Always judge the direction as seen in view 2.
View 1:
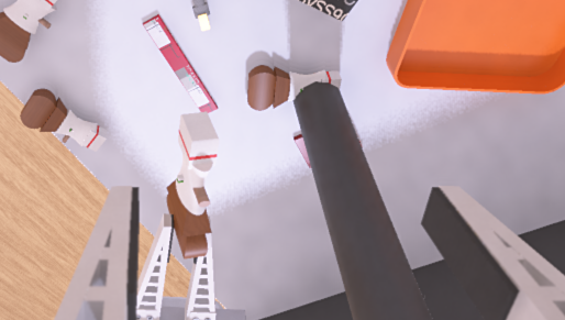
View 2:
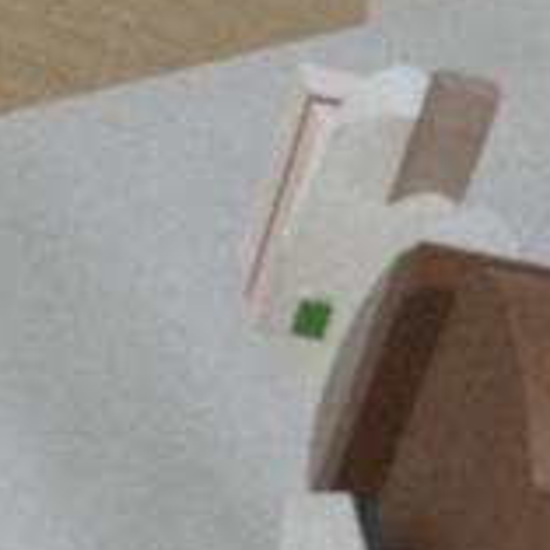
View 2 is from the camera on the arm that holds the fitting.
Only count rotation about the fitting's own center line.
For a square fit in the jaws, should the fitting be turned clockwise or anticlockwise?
Anticlockwise
